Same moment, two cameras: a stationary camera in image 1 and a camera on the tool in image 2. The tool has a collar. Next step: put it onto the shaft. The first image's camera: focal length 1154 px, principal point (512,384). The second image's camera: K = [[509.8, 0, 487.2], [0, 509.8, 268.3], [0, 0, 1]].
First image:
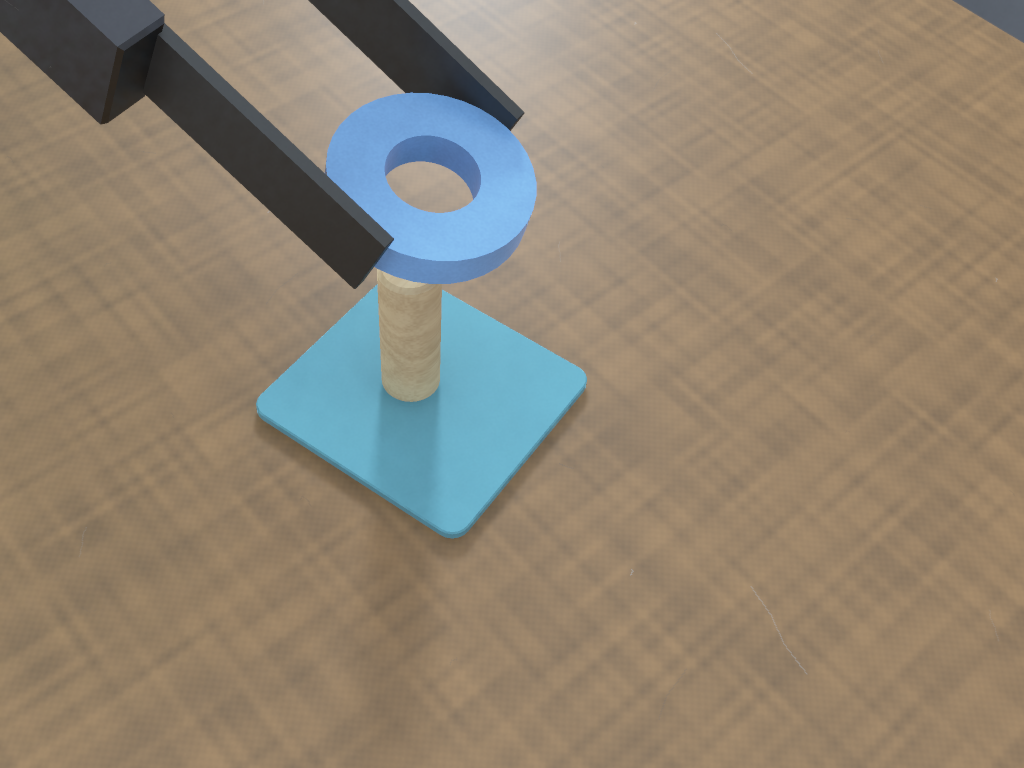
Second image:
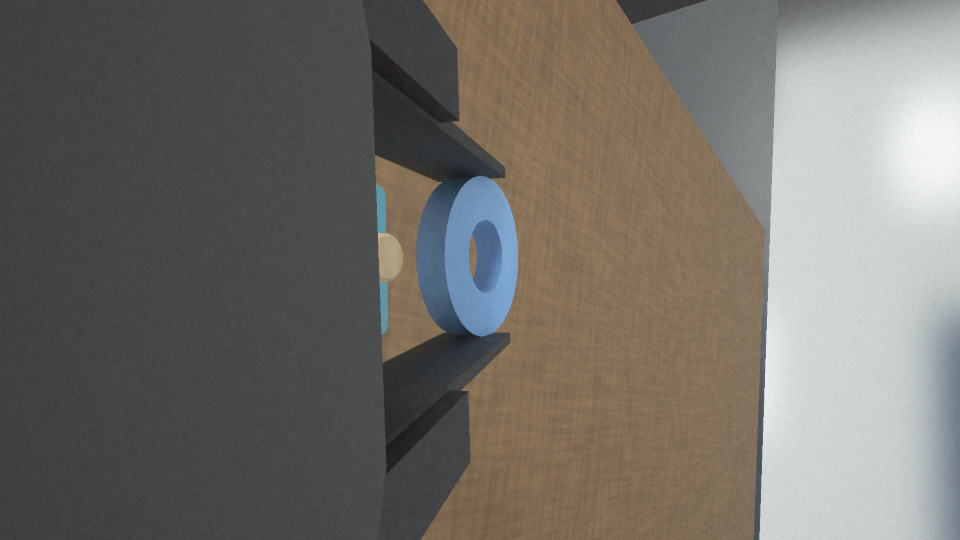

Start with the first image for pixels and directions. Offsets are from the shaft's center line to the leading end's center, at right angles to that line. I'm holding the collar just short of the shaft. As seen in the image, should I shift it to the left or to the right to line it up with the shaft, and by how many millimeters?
To the left, 4 mm
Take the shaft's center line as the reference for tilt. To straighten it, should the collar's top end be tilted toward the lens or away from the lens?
Away from the lens, 8 degrees.
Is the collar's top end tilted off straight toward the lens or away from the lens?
Toward the lens, 8 degrees.
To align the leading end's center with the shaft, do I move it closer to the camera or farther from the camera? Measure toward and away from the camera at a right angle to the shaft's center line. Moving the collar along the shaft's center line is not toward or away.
farther
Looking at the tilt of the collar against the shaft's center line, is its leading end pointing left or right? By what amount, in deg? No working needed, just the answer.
left, 9°
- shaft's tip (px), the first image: (409,267)
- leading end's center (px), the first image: (426,198)
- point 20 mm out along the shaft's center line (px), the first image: (409,210)
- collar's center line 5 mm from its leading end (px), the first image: (430,185)
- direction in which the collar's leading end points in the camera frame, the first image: [-0.22, 0.48, 0.85]
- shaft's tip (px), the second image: (387,257)
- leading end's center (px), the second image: (459,256)
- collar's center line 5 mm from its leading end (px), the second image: (474,256)
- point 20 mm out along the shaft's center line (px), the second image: (430,255)
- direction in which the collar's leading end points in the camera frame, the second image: [-0.89, 0.00, 0.45]
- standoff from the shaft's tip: 27 mm
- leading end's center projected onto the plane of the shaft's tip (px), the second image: (399,258)
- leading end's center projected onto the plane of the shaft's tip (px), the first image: (426,278)
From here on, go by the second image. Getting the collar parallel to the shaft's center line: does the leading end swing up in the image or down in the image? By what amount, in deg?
down, 1°
